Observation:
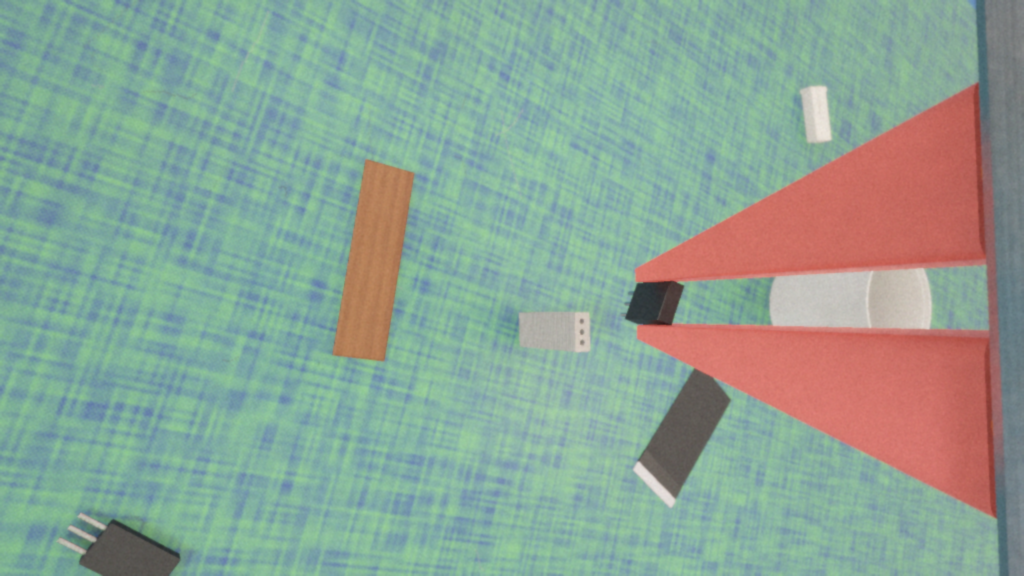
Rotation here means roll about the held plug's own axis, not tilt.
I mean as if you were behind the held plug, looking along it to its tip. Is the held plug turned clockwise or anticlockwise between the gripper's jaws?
Clockwise
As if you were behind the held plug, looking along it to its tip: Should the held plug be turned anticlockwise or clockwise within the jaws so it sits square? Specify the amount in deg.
22 degrees anticlockwise
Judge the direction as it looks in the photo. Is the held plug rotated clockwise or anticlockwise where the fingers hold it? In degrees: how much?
22 degrees clockwise
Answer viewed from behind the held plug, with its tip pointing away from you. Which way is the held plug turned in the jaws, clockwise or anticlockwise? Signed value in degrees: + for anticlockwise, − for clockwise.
-22
